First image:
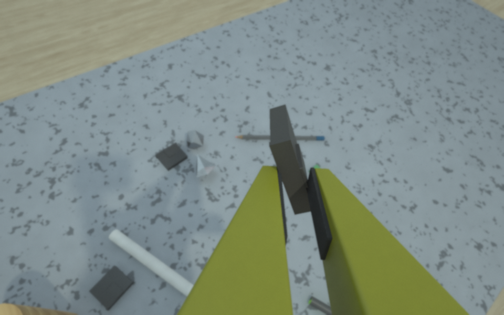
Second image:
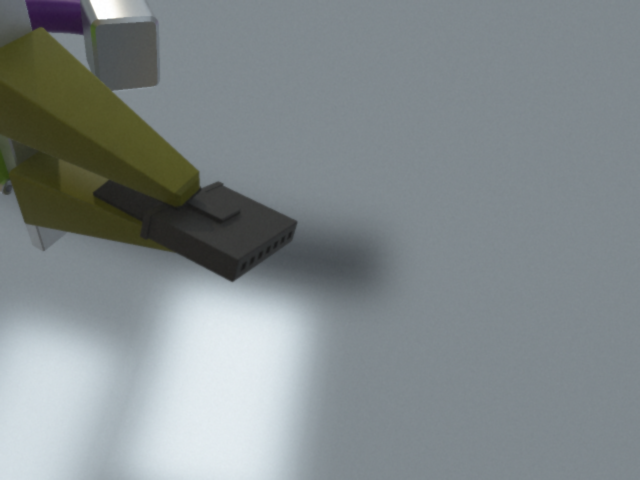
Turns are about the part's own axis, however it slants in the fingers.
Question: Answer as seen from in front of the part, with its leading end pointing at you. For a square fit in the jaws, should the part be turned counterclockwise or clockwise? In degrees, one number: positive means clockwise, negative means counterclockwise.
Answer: -22

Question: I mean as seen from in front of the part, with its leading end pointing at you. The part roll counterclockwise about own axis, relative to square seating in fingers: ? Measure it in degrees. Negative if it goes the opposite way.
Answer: -22
